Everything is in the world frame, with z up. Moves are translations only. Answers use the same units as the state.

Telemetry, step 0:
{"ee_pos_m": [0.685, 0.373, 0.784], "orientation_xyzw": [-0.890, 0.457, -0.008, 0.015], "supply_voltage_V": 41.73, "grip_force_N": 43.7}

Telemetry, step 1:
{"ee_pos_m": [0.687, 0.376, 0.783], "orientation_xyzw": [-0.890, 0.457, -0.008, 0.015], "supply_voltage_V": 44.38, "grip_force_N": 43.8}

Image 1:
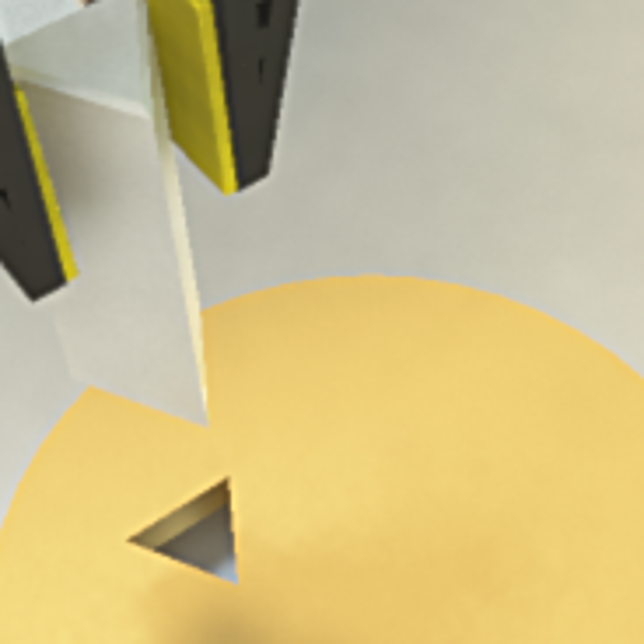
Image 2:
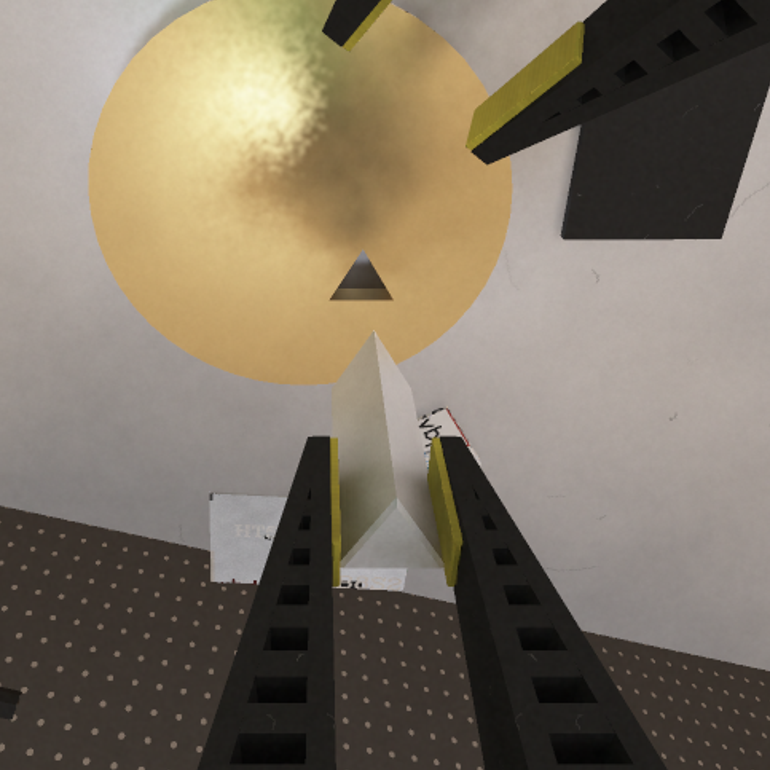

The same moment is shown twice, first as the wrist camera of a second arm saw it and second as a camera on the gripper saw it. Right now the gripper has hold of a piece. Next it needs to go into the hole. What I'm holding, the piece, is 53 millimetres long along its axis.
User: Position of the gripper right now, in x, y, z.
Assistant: [0.687, 0.376, 0.783]

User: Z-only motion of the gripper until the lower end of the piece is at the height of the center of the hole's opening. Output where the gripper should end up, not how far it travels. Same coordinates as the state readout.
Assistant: [0.687, 0.376, 0.740]

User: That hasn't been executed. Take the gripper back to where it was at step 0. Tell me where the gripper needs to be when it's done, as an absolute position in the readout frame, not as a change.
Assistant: [0.685, 0.373, 0.784]

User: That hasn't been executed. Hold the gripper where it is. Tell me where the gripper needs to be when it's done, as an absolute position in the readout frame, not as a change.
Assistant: [0.687, 0.376, 0.783]
